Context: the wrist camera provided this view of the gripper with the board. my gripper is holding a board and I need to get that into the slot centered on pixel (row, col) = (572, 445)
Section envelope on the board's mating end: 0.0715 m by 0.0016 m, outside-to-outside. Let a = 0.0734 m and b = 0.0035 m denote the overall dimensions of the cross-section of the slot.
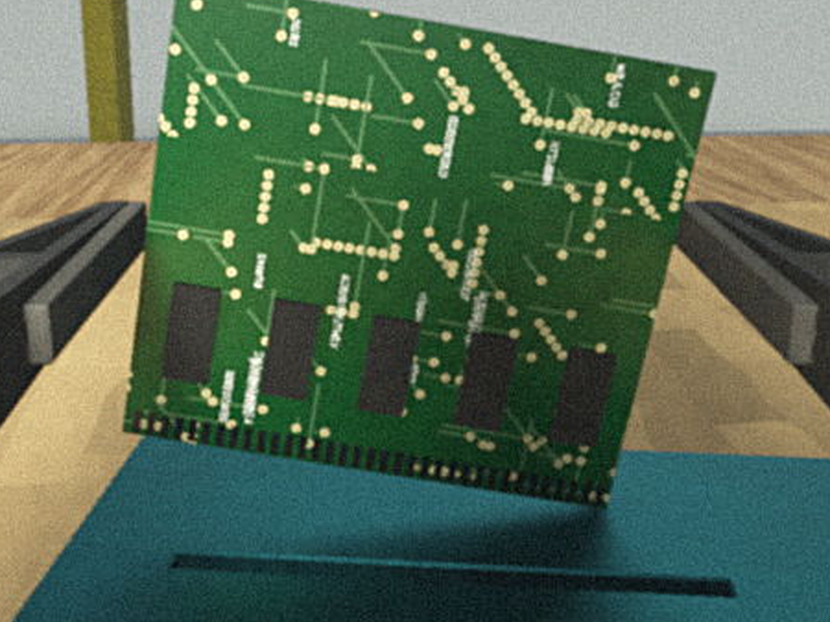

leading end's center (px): [366, 469]
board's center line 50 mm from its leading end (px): [428, 137]
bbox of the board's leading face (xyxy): [131, 429, 596, 508]
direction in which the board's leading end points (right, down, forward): [-0.17, 0.96, 0.23]
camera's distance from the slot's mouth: 13.6 cm
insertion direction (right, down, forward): [0.00, 0.98, 0.22]
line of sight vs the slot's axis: 56 degrees
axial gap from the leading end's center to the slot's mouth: 6 mm
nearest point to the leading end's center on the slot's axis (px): [446, 530]
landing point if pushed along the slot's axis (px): [366, 507]
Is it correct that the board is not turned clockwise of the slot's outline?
Yes
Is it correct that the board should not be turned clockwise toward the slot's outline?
No
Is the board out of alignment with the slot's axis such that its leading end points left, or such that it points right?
left
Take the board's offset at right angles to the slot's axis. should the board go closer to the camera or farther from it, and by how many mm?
closer to the camera, 15 mm
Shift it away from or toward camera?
Toward
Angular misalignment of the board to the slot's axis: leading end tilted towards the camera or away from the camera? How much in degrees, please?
away, 1 degree
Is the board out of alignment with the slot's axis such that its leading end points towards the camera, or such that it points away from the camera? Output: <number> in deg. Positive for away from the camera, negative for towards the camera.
1
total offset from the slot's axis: 19 mm
